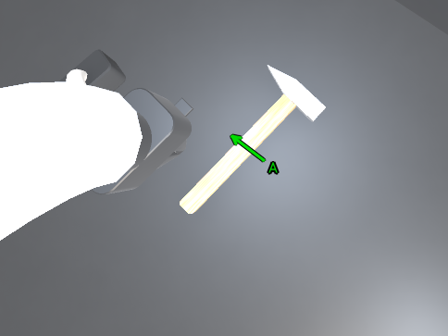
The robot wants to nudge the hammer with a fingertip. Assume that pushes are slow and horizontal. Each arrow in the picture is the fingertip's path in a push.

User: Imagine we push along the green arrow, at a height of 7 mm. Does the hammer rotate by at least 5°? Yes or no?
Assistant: Yes
